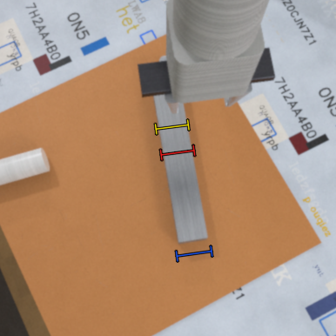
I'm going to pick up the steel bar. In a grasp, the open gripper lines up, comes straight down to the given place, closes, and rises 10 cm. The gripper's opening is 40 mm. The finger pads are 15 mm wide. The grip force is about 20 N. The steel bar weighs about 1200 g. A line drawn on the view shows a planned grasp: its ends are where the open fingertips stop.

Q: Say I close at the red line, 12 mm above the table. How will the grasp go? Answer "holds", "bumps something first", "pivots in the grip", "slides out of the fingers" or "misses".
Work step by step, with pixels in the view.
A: Open fingertips: (161, 154) and (194, 150)
Way in: clear.
The fingers overlap it by 10 mm from their tips.
Width at the pads: 33 mm
Once gripped, the pads press on it head-on.
Weight: about 1200 g
Center of mass: (177, 153), 0 mm horizontally from the middle of where it's gripped
The pads can hold that.
Answer: holds
